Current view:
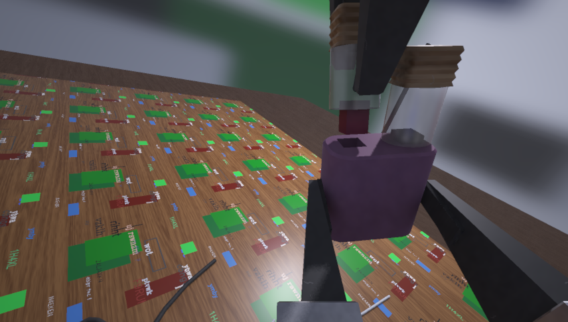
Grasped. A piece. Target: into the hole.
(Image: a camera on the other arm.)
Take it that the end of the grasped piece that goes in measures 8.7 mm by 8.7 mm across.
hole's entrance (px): x=351, y=142
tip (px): x=352, y=132
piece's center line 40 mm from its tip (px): x=358, y=20
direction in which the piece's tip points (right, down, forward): [0.03, 0.96, 0.26]
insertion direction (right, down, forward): [0.01, 0.89, 0.46]
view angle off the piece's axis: 82 degrees
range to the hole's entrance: 9.5 cm
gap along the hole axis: 3.0 mm
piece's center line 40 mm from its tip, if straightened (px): x=368, y=14
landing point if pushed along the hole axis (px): x=351, y=139
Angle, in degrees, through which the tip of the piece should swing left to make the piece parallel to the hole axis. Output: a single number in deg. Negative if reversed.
5
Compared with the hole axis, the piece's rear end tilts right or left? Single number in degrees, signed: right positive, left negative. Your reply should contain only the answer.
-5
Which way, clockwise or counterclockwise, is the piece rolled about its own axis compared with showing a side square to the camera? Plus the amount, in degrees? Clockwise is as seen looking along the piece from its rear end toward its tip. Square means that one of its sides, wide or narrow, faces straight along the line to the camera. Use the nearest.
counterclockwise, 22 degrees
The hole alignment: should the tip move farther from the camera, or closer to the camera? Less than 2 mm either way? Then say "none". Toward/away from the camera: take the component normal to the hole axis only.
closer
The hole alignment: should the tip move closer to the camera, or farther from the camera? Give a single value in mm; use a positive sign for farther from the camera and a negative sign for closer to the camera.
-2.9
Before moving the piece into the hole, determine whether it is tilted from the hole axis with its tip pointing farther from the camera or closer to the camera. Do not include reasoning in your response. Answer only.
closer
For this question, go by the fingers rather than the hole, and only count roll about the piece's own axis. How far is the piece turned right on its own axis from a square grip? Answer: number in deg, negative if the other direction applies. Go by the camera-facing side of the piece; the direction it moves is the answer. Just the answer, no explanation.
0
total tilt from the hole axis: 12 degrees
